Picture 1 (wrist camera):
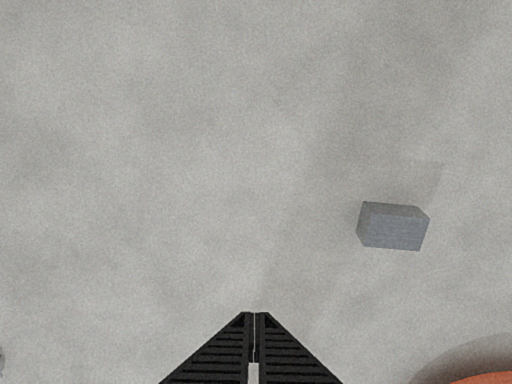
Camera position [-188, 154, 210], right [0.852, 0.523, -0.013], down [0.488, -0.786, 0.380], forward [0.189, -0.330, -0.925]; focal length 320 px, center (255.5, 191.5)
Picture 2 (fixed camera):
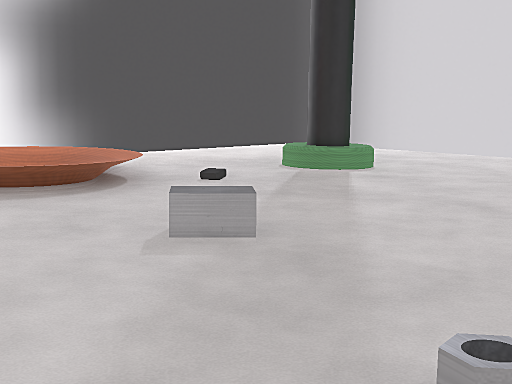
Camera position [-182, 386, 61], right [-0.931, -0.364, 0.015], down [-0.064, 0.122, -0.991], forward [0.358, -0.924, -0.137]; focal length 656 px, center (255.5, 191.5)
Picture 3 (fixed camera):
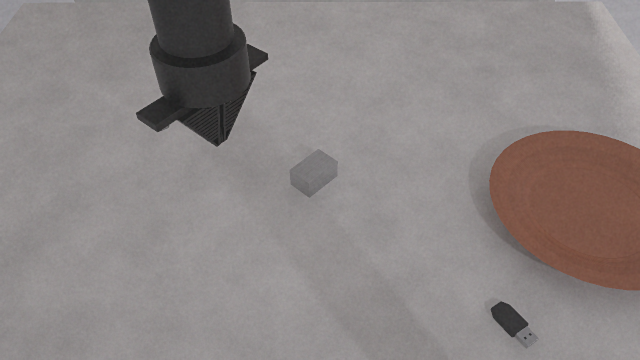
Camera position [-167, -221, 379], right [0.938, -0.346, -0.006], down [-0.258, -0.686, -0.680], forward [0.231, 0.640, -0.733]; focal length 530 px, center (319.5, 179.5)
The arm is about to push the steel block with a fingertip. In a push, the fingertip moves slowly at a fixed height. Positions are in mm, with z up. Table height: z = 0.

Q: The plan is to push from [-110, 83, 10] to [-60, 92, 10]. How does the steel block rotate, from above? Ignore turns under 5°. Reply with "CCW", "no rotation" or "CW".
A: CCW
